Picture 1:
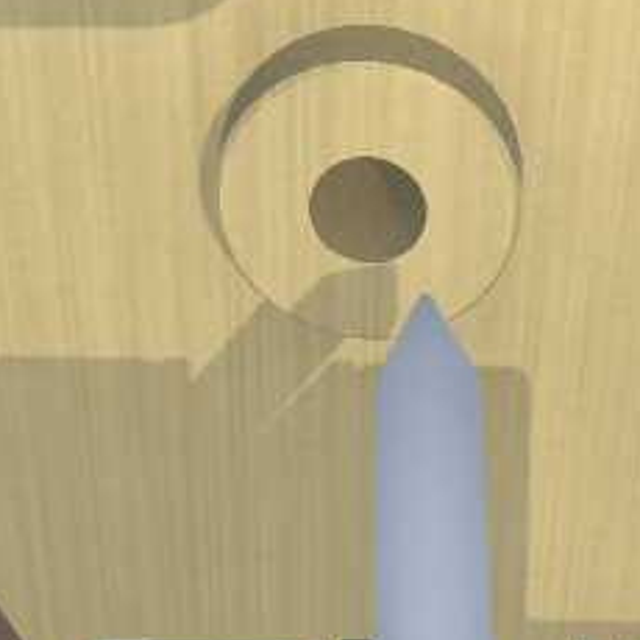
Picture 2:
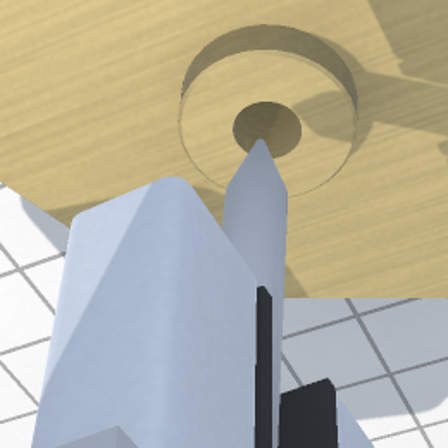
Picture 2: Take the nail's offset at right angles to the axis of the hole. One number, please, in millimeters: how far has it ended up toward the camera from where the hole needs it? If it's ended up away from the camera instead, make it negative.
+4.0 mm
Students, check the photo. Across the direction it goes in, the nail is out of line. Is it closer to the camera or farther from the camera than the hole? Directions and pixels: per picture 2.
Closer
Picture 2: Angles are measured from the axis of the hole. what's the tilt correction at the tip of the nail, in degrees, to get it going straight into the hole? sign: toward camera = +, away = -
+2°
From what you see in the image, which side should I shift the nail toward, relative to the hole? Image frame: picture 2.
The right
